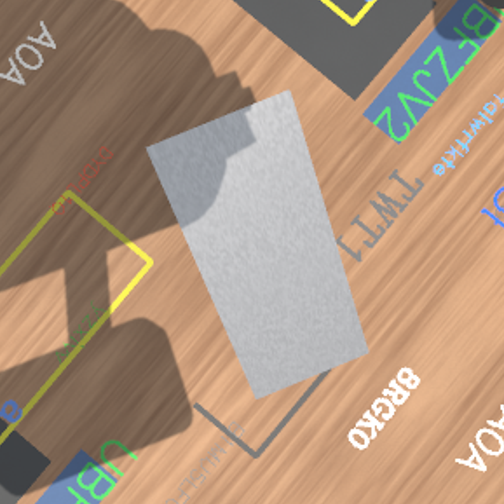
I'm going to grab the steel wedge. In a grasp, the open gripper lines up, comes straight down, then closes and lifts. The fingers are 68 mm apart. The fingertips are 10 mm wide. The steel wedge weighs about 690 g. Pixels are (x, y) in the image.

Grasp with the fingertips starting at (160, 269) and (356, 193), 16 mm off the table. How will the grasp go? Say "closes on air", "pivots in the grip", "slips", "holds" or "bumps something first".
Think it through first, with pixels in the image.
Way in: clear.
The fingers overlap it by 19 mm from their tips.
Width at the pads: 41 mm
Once gripped, the pads press on it head-on.
Weight: about 690 g
Center of mass: (255, 230), 1 mm horizontally from the middle of where it's gripped
The pads can hold that.
Answer: holds
